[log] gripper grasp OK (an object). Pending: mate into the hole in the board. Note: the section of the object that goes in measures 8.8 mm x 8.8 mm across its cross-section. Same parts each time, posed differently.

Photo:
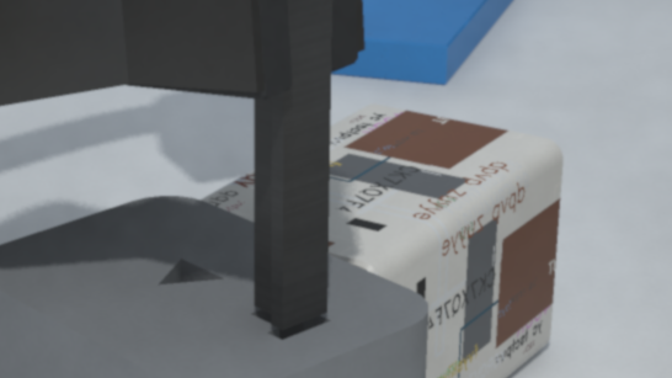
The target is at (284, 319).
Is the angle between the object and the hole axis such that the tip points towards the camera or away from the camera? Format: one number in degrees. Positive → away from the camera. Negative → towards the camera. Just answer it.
0.0
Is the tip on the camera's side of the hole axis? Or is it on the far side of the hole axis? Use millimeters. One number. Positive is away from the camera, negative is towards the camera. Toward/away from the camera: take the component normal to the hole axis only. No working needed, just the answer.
0.0

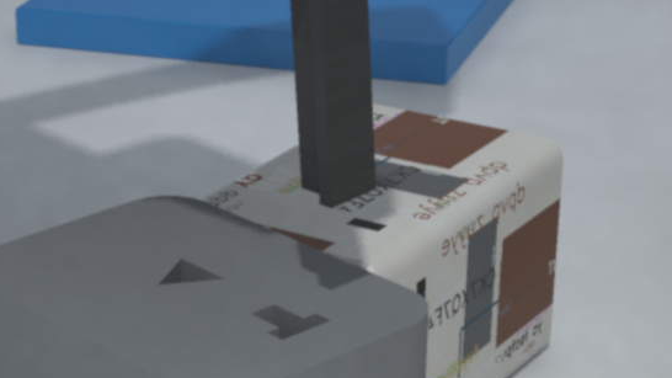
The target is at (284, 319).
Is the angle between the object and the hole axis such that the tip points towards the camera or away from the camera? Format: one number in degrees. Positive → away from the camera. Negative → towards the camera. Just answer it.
+1.1
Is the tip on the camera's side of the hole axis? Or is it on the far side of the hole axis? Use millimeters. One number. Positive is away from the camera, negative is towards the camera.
+4.3

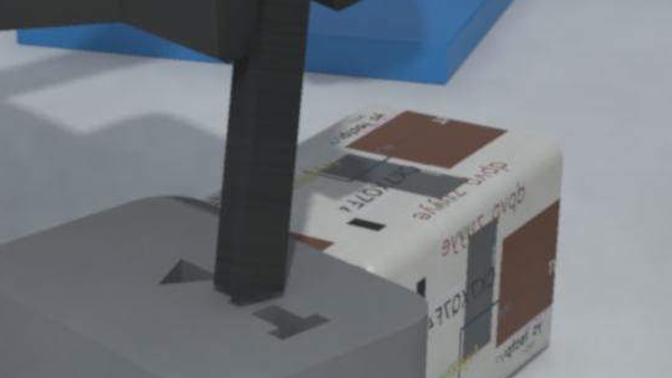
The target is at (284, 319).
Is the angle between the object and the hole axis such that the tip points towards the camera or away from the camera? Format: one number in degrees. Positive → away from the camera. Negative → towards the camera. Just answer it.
-20.6
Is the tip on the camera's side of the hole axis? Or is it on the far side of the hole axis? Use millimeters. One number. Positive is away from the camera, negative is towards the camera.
+7.5

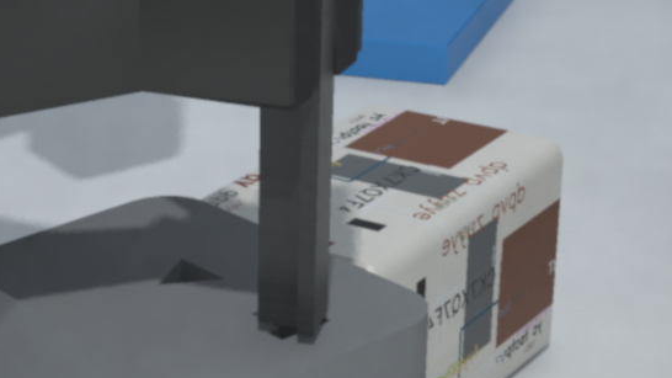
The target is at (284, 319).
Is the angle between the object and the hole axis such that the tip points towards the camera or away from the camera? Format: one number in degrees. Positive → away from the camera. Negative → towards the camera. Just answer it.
+3.0
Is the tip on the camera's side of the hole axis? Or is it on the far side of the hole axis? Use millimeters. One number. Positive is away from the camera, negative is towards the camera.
-4.1

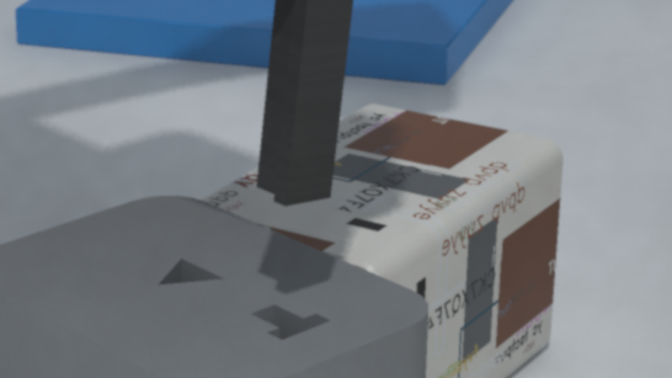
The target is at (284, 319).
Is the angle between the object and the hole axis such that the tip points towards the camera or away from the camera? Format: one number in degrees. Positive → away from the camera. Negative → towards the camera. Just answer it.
-5.1
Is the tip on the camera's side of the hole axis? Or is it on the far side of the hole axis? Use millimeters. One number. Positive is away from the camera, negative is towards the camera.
+1.8

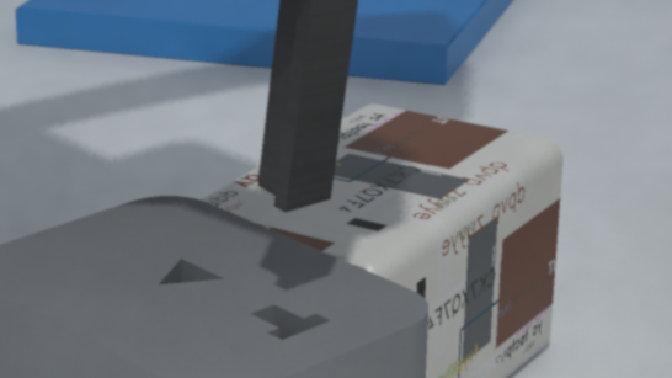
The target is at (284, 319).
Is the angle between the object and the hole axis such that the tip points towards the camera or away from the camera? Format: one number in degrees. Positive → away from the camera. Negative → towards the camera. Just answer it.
+3.3
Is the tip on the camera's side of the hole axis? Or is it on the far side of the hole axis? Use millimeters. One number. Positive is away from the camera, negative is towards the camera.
+4.5

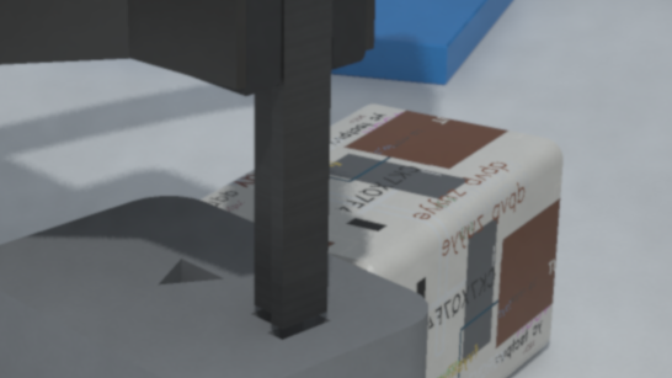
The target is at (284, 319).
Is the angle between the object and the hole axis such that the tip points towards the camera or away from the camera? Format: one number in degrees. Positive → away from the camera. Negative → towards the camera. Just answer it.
0.0
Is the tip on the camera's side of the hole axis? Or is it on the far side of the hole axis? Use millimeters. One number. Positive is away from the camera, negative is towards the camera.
0.0

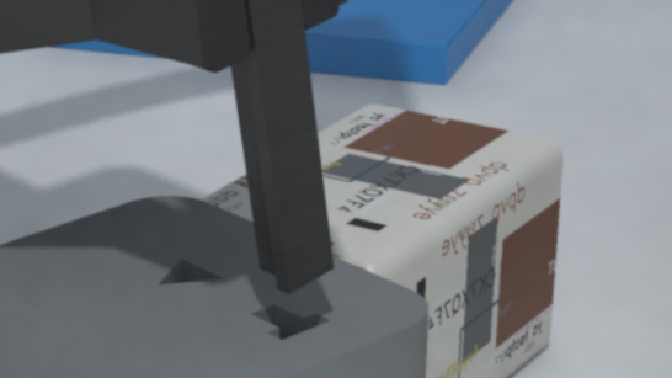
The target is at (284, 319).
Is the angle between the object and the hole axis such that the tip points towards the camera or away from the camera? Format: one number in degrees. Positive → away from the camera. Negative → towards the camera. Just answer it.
+5.8
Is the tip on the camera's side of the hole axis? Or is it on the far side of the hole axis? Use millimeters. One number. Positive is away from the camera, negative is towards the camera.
-3.0
